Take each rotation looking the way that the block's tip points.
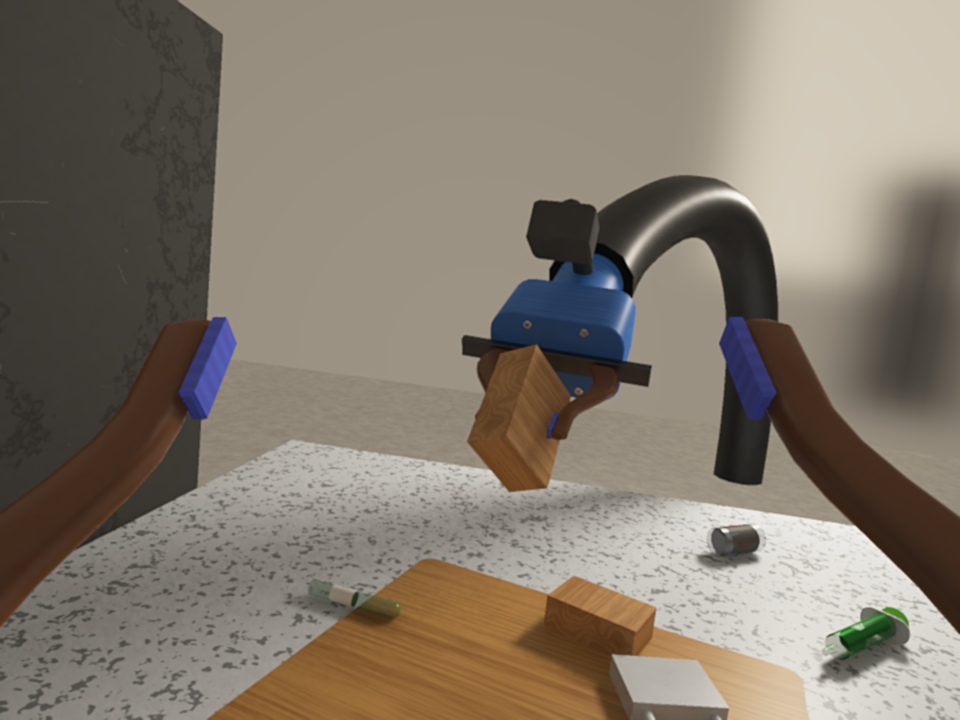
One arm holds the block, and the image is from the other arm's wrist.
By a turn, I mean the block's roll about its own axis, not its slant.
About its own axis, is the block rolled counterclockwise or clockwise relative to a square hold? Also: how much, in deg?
clockwise, 27°

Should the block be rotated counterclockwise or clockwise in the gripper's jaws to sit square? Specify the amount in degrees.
counterclockwise, 27°
